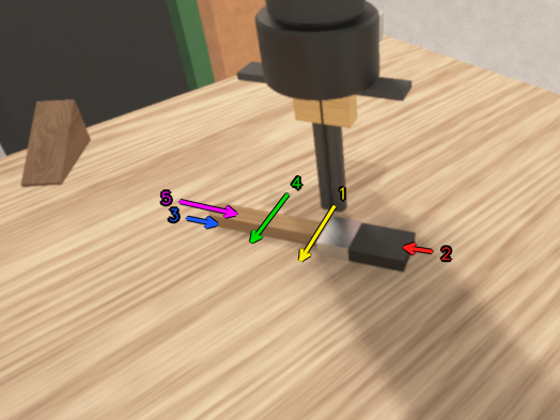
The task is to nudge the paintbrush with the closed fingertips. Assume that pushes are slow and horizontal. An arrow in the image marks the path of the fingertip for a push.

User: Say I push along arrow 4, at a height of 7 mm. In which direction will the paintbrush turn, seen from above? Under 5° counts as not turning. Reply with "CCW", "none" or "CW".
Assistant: CCW
